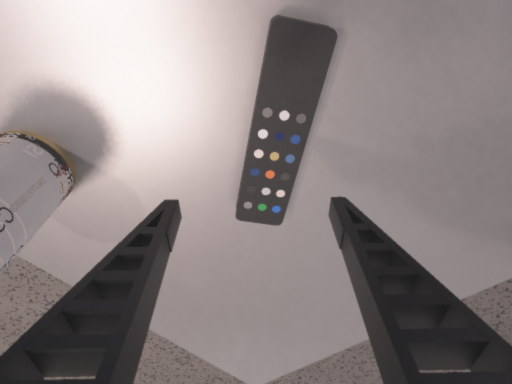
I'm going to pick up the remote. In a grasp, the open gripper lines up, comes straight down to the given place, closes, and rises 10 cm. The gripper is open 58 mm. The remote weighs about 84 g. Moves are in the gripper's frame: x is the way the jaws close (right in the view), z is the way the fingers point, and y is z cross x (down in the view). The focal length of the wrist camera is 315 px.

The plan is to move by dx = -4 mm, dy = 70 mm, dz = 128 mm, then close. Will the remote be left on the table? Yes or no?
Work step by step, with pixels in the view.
Open fingertips: (215, 185) and (283, 184)
Their height above the table: 1 mm
Way in: a finger hits the remote at (285, 198).
Answer: Yes

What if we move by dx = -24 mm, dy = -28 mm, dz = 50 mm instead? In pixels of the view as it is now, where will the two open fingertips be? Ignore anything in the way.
(140, 97) and (263, 95)

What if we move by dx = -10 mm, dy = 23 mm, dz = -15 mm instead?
(155, 278) and (303, 276)

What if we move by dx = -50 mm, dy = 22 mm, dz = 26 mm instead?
(95, 214) and (213, 212)

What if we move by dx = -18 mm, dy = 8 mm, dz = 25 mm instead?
(153, 190) and (277, 188)
